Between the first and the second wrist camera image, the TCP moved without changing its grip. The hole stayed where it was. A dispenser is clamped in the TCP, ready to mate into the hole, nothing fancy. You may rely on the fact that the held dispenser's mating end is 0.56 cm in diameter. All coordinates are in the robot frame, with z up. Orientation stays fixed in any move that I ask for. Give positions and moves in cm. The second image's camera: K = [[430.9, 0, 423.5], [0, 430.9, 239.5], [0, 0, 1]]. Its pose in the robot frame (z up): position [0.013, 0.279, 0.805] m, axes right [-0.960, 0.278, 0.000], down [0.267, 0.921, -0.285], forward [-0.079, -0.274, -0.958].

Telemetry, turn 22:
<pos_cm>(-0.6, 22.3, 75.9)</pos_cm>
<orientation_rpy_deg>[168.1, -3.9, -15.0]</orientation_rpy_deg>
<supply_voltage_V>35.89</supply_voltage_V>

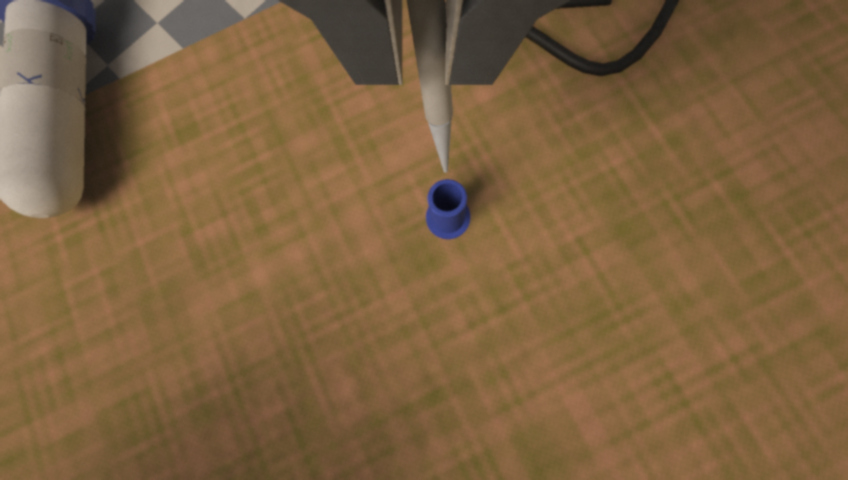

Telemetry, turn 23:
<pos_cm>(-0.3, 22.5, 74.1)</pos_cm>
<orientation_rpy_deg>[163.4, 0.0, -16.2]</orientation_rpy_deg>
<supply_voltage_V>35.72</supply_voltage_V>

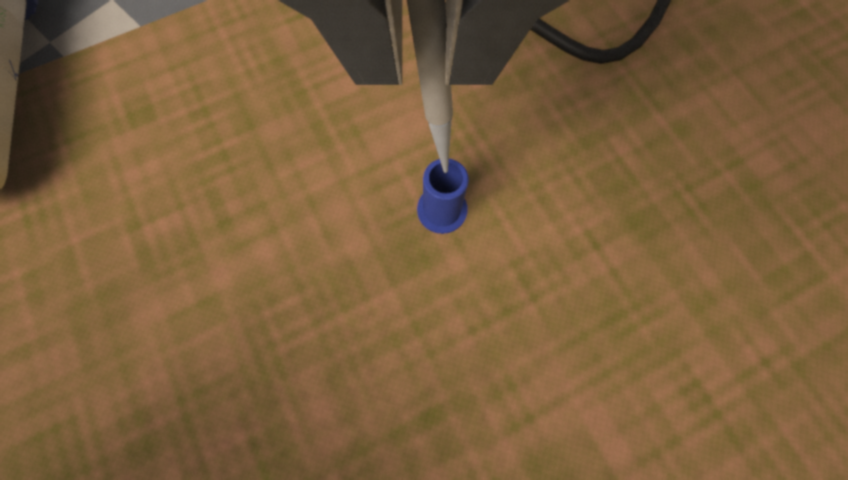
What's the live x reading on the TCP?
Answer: -0.3 cm

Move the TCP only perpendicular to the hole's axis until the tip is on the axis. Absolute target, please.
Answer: (-0.3, 22.6, 74.1)

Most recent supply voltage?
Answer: 35.72 V

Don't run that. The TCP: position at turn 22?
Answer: (-0.6, 22.3, 75.9)
